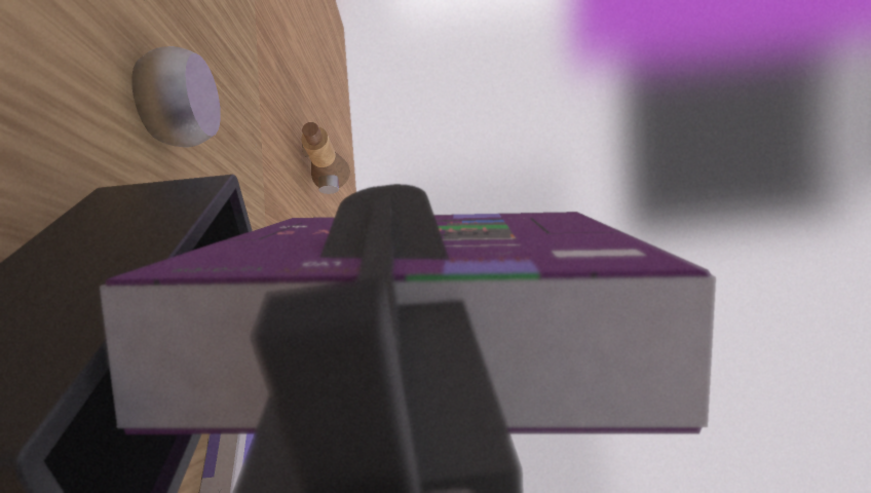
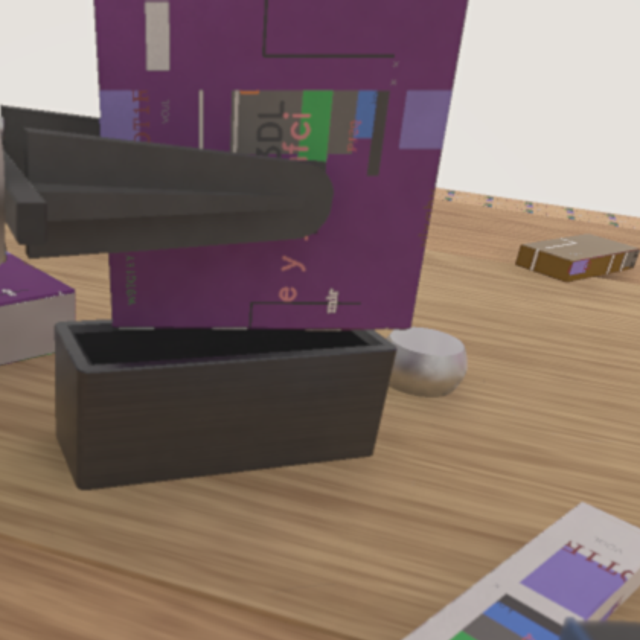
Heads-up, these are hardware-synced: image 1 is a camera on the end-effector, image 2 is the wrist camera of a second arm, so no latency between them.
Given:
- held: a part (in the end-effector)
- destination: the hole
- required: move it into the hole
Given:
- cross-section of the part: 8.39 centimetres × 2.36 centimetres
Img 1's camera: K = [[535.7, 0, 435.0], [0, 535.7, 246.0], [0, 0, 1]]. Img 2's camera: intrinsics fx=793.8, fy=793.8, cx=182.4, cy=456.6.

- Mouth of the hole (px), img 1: (196, 331)
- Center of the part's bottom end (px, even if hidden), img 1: (231, 290)
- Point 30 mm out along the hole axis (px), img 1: (339, 316)
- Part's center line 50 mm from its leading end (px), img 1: (455, 287)
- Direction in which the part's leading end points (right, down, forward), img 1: [-1.00, 0.02, 0.05]
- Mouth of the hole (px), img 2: (227, 335)
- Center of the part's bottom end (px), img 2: (258, 312)
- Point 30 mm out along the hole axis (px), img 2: (238, 231)
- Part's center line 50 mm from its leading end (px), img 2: (268, 133)
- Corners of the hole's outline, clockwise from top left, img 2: (74, 327), (336, 312), (376, 342), (94, 362)
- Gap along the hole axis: 5.2 mm
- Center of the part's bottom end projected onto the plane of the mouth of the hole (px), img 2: (256, 329)
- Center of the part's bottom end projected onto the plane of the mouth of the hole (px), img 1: (208, 292)
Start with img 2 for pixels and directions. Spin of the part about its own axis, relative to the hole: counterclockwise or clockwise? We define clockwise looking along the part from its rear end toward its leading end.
Clockwise
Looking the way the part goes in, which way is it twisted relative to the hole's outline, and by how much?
Clockwise, 20°
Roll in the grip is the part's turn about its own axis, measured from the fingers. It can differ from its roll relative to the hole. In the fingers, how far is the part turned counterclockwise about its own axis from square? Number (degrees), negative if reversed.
-20
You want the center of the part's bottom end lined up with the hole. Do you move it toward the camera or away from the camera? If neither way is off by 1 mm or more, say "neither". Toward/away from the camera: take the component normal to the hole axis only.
Toward
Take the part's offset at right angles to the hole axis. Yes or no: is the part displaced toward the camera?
No
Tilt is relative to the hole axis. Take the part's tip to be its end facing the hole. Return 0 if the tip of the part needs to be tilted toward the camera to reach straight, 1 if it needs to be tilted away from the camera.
0
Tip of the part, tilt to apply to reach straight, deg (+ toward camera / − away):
4°
